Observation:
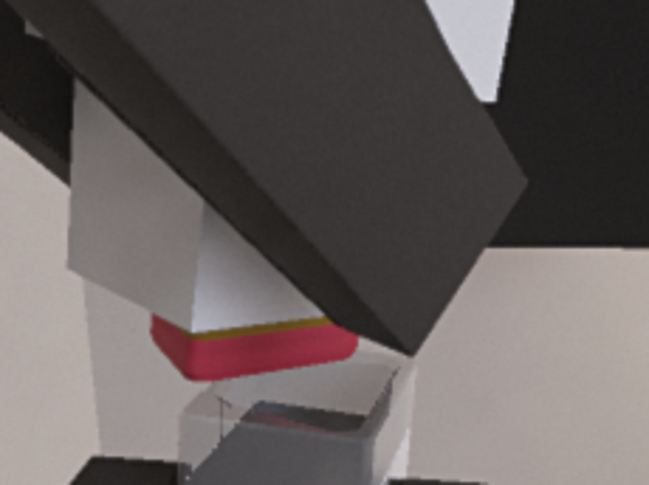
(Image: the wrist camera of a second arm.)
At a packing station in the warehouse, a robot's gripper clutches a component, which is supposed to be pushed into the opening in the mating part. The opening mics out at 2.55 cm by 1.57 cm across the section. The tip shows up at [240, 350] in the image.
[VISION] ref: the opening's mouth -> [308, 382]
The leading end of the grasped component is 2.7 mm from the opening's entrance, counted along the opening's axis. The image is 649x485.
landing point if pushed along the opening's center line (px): [240, 374]
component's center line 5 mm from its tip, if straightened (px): [242, 305]
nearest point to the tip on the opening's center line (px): [309, 358]
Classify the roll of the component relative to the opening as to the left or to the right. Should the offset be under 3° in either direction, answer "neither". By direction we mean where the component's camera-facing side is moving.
left
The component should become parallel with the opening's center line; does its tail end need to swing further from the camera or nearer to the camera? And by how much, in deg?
further, 1°
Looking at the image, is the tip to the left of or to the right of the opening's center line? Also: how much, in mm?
left, 7.5 mm
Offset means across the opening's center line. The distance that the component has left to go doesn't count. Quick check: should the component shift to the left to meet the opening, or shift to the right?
It should shift to the right.
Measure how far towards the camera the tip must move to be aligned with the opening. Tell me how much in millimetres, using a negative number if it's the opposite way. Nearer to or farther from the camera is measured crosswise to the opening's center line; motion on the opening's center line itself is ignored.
1.5
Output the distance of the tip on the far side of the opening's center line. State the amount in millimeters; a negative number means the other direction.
1.5
